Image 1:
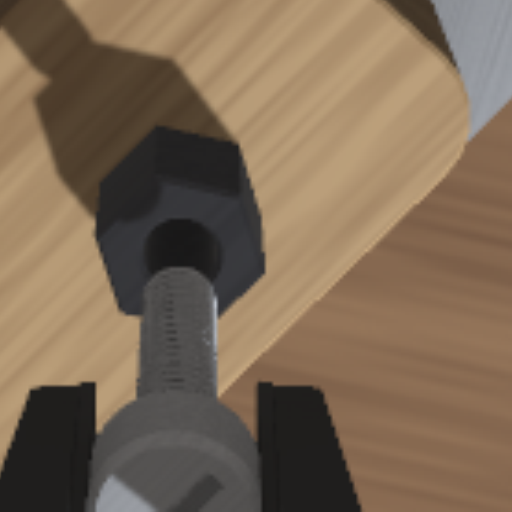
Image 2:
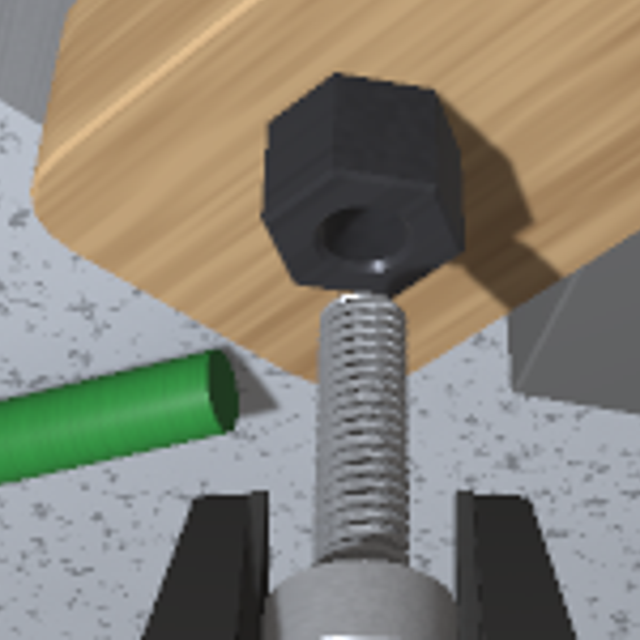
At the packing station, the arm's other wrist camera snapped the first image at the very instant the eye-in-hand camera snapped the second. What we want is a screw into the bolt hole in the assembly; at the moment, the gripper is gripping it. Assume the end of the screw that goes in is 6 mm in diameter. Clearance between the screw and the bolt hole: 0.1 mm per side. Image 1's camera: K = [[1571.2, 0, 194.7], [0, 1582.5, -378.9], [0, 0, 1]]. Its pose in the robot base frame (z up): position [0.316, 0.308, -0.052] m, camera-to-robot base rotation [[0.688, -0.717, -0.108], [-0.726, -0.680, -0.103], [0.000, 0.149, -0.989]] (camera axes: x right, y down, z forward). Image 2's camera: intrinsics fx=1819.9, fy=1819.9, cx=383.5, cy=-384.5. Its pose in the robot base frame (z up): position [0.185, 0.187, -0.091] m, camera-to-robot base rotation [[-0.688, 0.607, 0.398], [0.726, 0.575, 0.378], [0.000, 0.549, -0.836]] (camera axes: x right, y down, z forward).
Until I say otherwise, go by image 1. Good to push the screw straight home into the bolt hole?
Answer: Yes. It's lined up and straight, so slide it straight in.
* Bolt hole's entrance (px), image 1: (180, 256)
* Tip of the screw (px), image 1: (179, 299)
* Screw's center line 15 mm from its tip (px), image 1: (176, 422)
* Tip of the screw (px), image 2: (363, 317)
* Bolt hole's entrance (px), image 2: (363, 239)
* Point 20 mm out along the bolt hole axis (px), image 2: (360, 513)
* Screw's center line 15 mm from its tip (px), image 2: (361, 534)
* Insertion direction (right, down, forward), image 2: [0.00, -0.55, 0.84]
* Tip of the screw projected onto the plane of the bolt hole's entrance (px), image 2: (363, 239)
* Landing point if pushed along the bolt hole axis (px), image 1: (180, 256)
